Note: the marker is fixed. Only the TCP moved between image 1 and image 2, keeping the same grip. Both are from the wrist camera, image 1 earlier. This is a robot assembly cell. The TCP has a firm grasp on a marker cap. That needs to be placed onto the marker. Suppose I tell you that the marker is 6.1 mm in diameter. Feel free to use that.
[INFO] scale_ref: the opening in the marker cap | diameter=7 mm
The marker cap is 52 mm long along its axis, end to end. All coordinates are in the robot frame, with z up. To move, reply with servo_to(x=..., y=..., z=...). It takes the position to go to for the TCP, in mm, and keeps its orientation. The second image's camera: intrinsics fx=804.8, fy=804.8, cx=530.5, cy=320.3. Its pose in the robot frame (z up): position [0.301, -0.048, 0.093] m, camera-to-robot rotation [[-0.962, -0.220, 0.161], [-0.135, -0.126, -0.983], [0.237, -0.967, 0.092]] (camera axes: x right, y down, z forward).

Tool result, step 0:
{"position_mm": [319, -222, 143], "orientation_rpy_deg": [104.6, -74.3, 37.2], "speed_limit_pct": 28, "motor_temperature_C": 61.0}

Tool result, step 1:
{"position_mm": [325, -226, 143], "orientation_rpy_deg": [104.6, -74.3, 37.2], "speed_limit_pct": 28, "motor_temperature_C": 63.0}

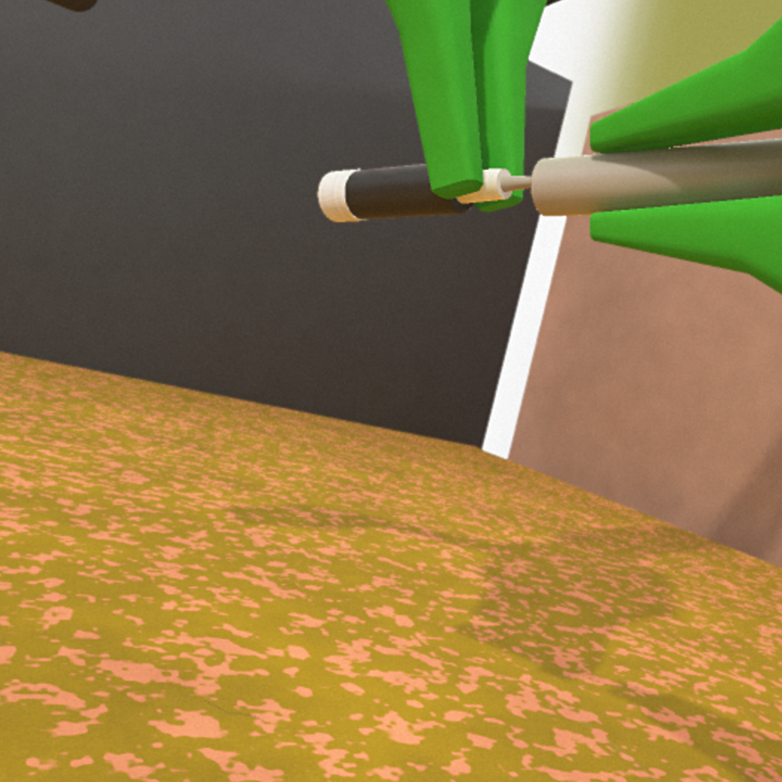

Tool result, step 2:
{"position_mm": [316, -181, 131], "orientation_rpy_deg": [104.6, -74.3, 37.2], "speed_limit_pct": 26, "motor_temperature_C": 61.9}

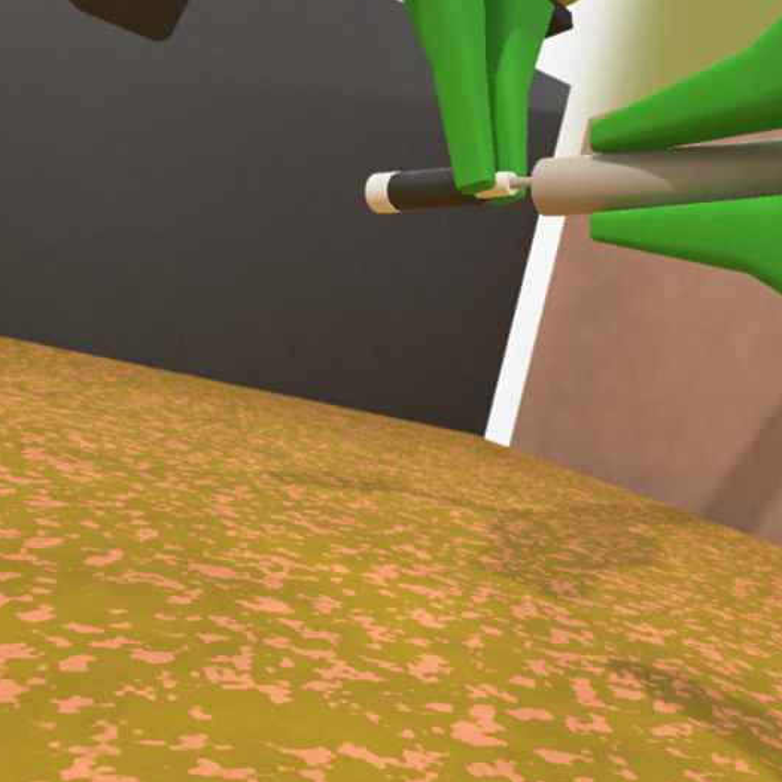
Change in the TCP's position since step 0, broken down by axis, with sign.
[-3, 41, -12]

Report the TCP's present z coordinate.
131 mm
